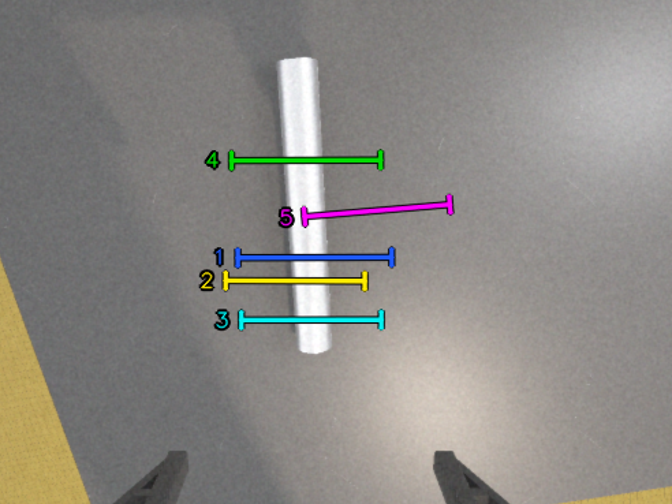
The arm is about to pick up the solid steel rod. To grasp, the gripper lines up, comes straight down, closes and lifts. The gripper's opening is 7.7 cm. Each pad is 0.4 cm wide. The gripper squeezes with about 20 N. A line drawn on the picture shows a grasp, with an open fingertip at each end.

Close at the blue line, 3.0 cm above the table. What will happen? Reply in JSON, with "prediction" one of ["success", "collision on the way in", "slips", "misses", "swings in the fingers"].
{"prediction": "misses"}
